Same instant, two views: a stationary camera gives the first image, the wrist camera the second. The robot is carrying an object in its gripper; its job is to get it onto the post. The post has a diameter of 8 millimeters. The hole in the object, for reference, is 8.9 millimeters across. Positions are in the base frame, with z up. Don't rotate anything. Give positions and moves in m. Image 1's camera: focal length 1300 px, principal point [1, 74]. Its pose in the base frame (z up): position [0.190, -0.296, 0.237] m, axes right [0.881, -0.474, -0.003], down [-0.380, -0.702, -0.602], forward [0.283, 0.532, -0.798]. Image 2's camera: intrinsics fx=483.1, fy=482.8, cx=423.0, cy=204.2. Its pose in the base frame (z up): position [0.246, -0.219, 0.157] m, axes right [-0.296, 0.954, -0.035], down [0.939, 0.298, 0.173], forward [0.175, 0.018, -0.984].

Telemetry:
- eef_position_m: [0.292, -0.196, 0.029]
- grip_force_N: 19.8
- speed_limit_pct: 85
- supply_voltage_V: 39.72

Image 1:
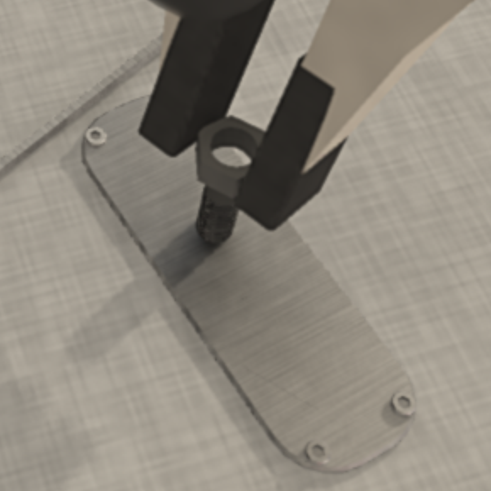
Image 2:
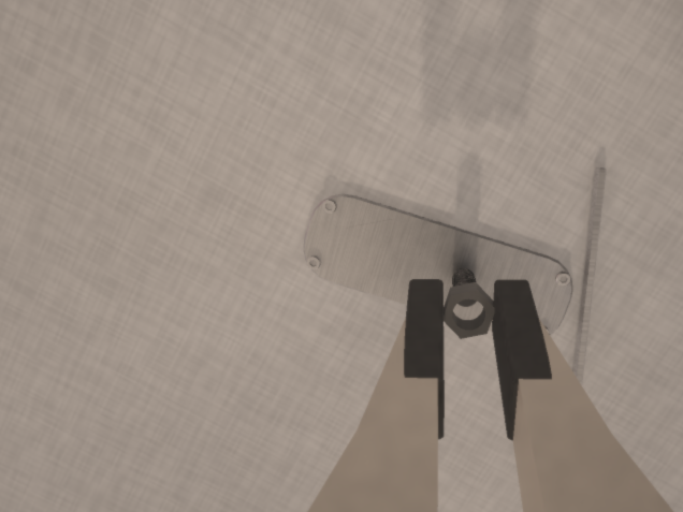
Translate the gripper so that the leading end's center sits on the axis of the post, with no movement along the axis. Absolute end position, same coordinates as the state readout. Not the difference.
[0.292, -0.196, 0.029]
